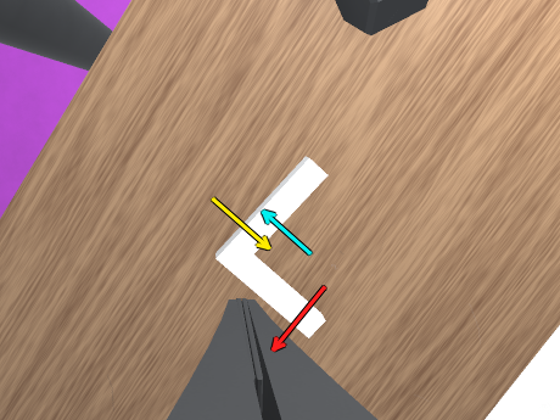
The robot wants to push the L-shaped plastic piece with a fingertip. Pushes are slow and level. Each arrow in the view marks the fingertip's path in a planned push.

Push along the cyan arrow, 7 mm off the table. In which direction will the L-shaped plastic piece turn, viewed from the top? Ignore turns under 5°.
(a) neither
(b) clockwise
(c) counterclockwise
c
